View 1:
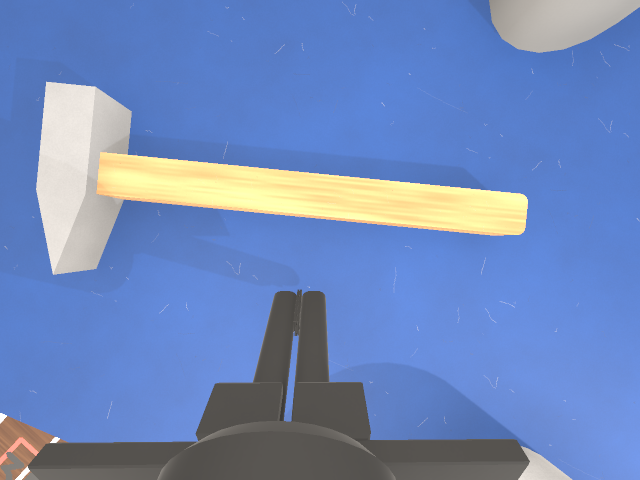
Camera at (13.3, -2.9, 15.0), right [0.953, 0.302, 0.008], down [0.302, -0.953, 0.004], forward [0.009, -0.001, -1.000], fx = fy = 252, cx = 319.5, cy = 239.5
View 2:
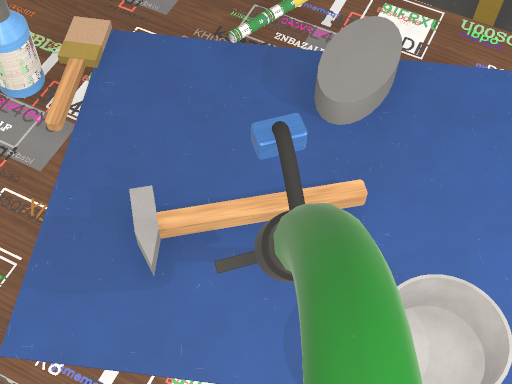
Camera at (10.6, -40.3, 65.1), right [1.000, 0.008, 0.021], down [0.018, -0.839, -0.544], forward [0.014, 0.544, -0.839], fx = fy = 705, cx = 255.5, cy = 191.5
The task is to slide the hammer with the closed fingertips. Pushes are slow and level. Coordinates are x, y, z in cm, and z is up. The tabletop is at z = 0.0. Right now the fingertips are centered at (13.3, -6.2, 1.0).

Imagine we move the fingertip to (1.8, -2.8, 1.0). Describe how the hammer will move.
It slides, and turns counterclockwise by about 10° (seen from above).
